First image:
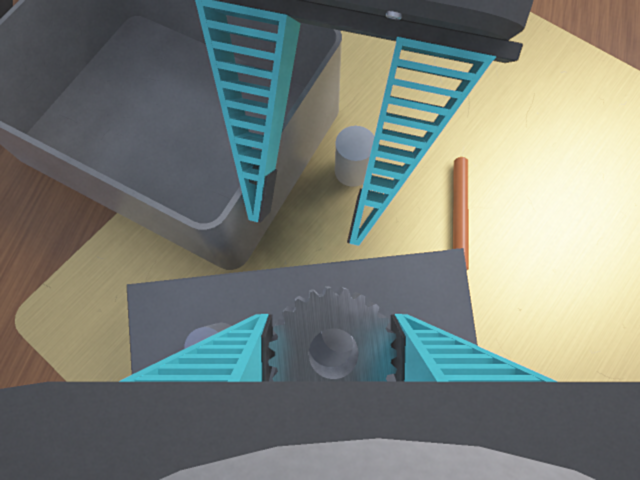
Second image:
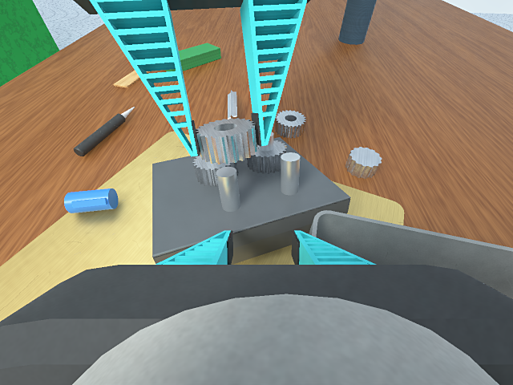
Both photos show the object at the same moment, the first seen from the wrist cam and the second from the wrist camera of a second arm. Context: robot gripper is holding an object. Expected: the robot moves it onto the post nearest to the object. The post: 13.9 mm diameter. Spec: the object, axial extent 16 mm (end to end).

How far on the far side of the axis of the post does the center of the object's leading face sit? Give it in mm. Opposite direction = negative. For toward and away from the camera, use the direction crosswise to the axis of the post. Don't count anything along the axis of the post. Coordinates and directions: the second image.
3

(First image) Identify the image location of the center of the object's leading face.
(330, 344)

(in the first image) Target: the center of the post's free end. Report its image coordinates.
(341, 332)

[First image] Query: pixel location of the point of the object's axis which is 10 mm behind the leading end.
(332, 349)

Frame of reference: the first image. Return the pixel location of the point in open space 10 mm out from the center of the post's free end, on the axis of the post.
(343, 334)

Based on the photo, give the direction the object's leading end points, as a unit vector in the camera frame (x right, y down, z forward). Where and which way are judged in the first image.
[-0.03, 0.07, 1.00]

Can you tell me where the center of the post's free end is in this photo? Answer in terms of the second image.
(226, 171)

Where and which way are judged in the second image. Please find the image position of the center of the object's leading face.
(229, 151)

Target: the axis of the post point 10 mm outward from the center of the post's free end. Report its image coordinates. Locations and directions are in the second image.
(224, 158)

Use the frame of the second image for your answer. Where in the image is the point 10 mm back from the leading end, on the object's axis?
(226, 136)

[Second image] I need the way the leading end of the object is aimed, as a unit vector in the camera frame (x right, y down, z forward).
[0.09, 0.84, 0.54]

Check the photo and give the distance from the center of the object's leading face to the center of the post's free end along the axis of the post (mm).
13

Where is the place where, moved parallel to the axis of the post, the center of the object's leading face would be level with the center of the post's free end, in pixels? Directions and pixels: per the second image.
(231, 168)

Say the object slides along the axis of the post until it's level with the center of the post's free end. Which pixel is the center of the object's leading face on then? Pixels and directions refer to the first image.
(329, 340)

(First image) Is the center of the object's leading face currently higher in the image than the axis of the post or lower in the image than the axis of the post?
lower

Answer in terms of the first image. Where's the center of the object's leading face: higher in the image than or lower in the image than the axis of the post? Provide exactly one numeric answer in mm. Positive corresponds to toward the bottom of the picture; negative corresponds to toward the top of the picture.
3
